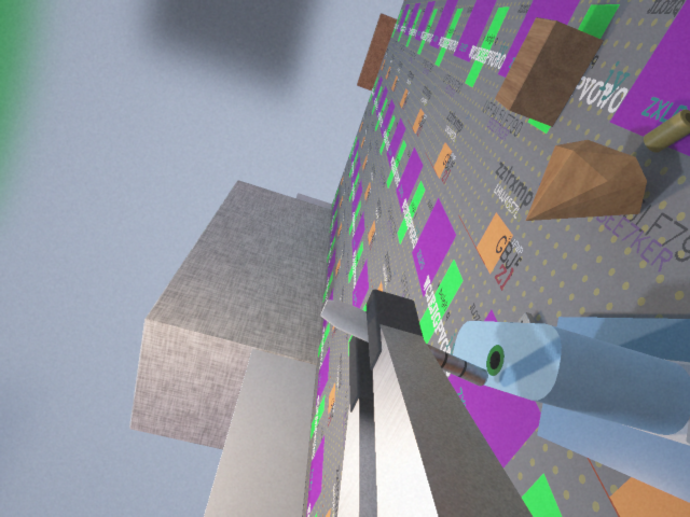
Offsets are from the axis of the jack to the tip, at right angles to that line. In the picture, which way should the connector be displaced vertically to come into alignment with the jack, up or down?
Up
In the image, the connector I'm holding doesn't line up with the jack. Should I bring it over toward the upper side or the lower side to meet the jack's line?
upper
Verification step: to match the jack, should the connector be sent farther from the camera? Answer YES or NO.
YES
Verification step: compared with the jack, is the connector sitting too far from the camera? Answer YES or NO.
NO
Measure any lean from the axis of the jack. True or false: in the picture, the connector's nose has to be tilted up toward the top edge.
True
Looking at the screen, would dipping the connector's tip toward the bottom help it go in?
No
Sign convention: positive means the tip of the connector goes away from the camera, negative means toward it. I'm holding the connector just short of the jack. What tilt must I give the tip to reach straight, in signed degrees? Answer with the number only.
5.6
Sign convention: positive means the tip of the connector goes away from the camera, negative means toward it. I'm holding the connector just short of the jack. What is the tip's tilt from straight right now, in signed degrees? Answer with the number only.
-5.6
